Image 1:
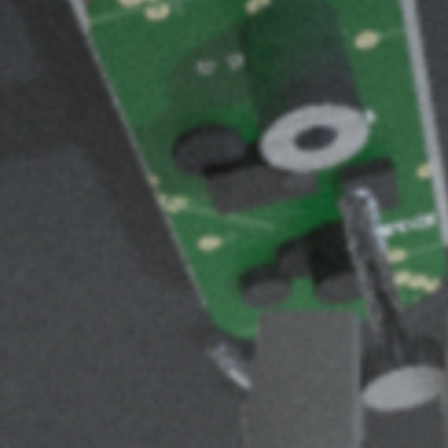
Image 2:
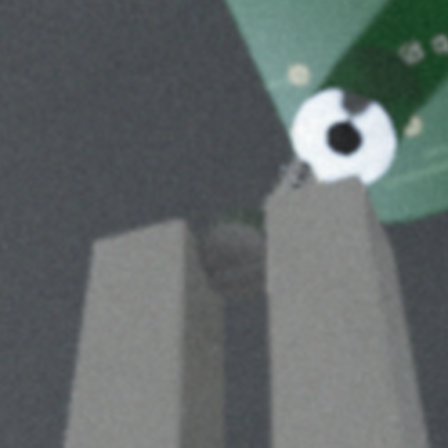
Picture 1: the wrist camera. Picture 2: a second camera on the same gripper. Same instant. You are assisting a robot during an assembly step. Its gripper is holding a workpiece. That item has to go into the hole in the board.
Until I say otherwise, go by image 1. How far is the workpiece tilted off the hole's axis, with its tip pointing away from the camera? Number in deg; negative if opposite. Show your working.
If it were straight, the workpiece would be seen about 58° from end-on
It's seen about 59° from end-on
Its tail end leans 59 - 58 = 1° farther from the camera, so its tip points closer to the camera
Final answer: -1
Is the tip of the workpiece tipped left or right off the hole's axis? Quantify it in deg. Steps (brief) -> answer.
Tip at (356, 199)
10 mm back along its center line: (383, 301)
If it were straight, that would be at (381, 301)
The difference has a component of 2.1 px right
At about 12.33 px/mm, that's 2.1 / 12.33 = 0.2 mm
Its tail end leans asin(0.2 / 10) = 1° that way, so its tip points left
Final answer: left, 1 deg
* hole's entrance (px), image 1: (315, 138)
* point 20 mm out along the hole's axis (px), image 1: (363, 341)
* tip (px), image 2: (301, 171)
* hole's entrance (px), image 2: (343, 138)
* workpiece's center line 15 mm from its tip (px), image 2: (248, 245)
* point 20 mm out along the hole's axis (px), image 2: (282, 236)
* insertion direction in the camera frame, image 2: [0.30, -0.47, 0.83]
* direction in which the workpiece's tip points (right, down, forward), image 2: [0.33, -0.46, 0.83]
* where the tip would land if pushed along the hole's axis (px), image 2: (321, 141)
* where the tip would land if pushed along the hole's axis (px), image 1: (340, 135)
